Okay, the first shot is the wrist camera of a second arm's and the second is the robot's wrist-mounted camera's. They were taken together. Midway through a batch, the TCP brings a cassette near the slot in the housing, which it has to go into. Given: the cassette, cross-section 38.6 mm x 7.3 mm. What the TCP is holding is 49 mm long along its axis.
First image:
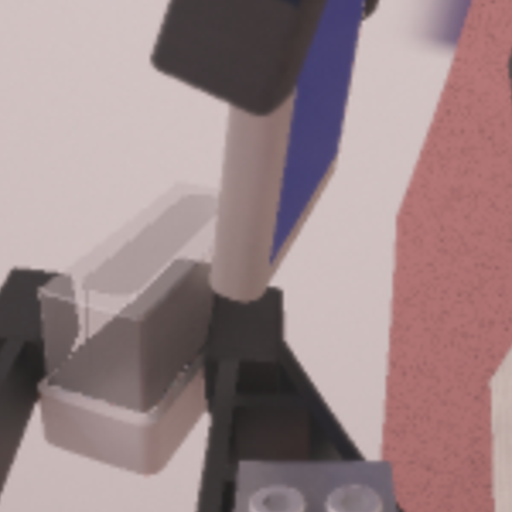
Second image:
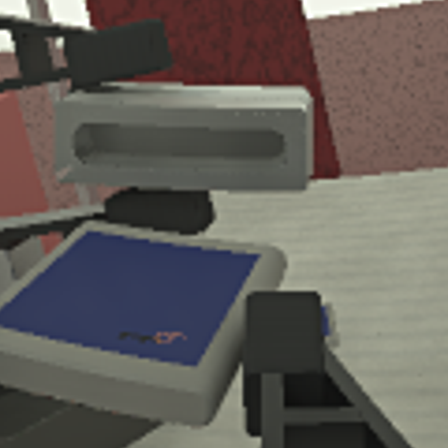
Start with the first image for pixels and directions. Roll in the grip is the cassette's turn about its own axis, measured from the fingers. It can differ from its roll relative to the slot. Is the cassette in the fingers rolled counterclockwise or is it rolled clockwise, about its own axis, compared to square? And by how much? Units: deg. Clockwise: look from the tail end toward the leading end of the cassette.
Clockwise, 2°
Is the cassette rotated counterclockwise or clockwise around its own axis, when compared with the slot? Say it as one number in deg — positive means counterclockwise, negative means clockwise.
-2
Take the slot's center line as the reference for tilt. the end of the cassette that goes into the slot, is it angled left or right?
left
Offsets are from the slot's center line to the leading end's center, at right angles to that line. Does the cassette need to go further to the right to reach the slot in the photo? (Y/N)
N
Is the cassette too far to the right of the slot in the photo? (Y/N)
Y
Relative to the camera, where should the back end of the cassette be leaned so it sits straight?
Away from the camera
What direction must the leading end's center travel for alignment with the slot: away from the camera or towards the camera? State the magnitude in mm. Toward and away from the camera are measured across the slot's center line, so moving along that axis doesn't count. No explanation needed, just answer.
Away, 6 mm
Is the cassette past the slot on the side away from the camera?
No
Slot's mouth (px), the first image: (162, 238)
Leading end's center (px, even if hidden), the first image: (279, 223)
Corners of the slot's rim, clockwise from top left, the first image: (75, 285), (188, 191), (232, 199), (129, 299)
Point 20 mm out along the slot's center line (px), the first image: (161, 121)
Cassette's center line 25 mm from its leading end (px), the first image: (300, 82)
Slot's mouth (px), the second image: (178, 148)
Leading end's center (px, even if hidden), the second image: (180, 250)
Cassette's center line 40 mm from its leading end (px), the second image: (96, 356)
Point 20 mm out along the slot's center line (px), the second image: (165, 167)
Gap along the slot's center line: 6 mm
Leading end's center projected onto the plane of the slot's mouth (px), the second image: (184, 242)
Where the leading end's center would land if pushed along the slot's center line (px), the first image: (278, 257)
